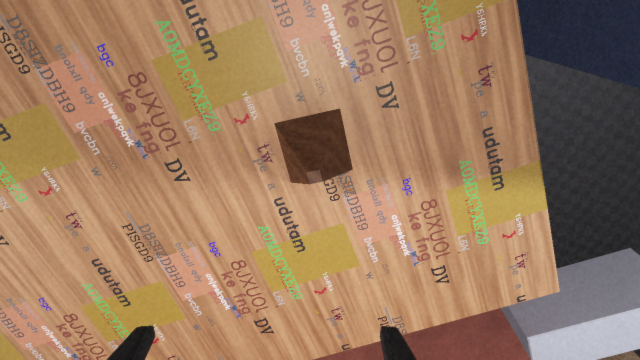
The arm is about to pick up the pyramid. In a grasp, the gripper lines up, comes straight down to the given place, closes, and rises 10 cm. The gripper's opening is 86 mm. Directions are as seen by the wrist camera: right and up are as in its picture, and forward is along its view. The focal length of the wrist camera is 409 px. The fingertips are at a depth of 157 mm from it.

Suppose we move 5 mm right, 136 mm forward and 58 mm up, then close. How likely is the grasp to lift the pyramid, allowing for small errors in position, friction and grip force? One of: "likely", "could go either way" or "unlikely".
could go either way

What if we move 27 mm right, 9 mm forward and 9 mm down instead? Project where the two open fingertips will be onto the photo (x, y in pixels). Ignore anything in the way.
(230, 343) and (442, 343)

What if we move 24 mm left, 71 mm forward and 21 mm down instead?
(163, 320) and (317, 320)

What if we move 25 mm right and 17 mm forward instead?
(231, 315) and (433, 316)
